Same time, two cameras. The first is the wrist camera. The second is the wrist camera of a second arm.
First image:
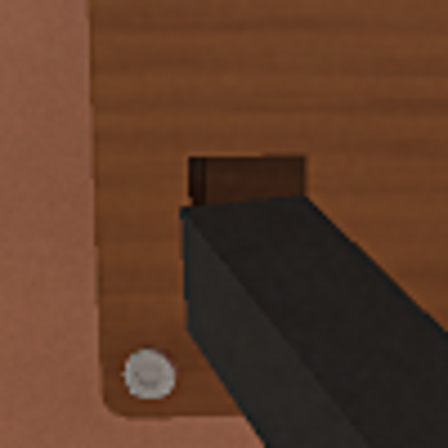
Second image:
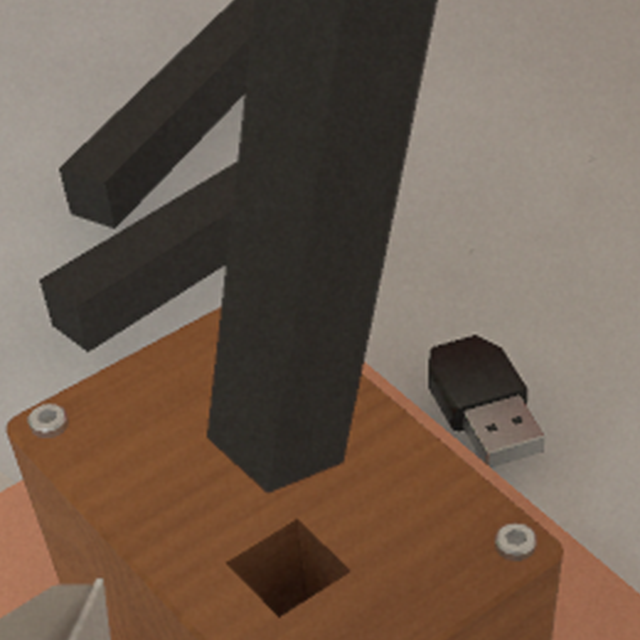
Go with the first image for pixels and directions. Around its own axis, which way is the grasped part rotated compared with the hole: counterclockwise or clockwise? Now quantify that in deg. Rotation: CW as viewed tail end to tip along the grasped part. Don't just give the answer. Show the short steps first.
Across its tip, its midline runs from (183, 269) to (307, 255)
Matched to the hole, that would run from (182, 267) to (307, 257)
So it's rolled about 2° counterclockwise
Answer: counterclockwise, 2°

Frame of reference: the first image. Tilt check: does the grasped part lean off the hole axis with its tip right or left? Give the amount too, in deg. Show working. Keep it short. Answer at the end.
Tip at (245, 262)
50 mm back along its center line: (392, 440)
If it were straight, that would be at (217, 439)
The difference has a component of 175.1 px right
At about 13.83 px/mm, that's 175.1 / 13.83 = 12.7 mm
Its tail end leans asin(12.7 / 50) = 15° that way, so its tip points left
Answer: left, 15°

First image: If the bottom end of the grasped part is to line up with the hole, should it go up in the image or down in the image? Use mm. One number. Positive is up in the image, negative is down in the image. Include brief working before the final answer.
Tip at (245, 262), hole at (248, 213)
Gap along the axis ≈ 21.5 mm
Pushed straight in, it lands at (254, 209)
Its miss has a component of 4.2 px up in the image
Scale that way ≈ 9.45 px/mm
Offset = 4.2 / 9.45 = 0.4 mm
Answer: -0.4

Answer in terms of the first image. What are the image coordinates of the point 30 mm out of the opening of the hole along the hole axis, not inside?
(235, 291)

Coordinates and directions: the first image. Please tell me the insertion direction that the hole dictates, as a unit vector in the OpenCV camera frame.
[-0.05, -0.42, 0.91]

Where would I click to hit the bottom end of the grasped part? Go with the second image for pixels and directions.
(275, 450)

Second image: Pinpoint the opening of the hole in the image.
(288, 567)

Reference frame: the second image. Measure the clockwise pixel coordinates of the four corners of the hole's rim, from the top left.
(225, 562), (297, 518), (352, 571), (279, 618)

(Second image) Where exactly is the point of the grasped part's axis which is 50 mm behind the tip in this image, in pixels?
(340, 35)

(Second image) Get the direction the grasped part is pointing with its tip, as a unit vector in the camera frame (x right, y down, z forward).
[-0.20, 0.68, 0.71]

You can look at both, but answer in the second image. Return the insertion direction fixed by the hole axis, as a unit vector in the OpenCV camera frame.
[0.01, 0.57, 0.82]

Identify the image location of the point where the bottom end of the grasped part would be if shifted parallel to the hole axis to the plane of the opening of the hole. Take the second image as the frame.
(289, 562)

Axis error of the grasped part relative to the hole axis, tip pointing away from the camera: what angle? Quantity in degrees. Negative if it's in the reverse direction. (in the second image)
-7

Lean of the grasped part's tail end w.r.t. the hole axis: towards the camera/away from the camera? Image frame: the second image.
away
